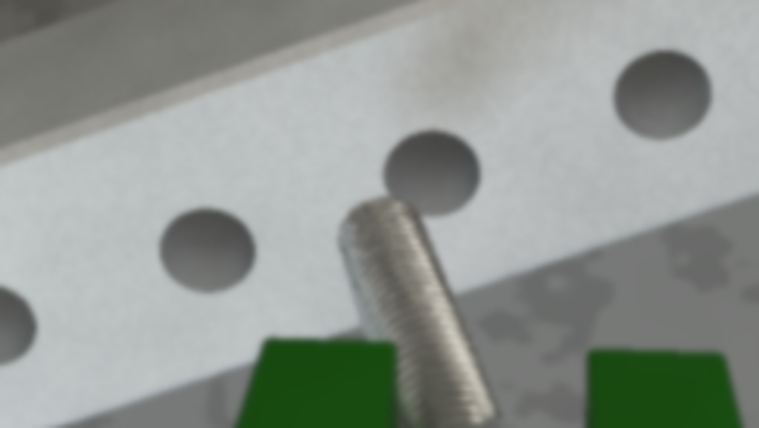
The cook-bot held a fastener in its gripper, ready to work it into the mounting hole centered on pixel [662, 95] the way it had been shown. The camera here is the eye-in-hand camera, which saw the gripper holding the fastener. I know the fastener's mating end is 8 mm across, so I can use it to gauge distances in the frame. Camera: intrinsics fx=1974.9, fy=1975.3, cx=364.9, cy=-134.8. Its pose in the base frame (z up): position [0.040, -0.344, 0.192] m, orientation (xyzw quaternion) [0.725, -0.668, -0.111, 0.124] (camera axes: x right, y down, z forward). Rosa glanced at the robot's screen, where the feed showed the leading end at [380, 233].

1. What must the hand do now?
Tilt the fastener's back end 9 deg left, pivoting on its leading end. Move the fastener 26.9 mm right and 4.1 mm towards the camera. Then push it straight in.

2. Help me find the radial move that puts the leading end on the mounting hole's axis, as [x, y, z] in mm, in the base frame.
[10.9, -24.9, 0.0]

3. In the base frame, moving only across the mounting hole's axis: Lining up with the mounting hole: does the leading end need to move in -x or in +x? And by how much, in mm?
+x, 10.9 mm

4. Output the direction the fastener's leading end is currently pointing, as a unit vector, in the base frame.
[-0.03, 0.16, -0.99]
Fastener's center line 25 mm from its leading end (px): [436, 391]
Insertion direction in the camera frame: [0.00, -0.33, 0.94]
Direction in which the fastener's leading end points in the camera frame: [-0.16, -0.30, 0.94]
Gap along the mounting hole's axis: 9.5 mm
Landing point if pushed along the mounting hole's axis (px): [379, 182]
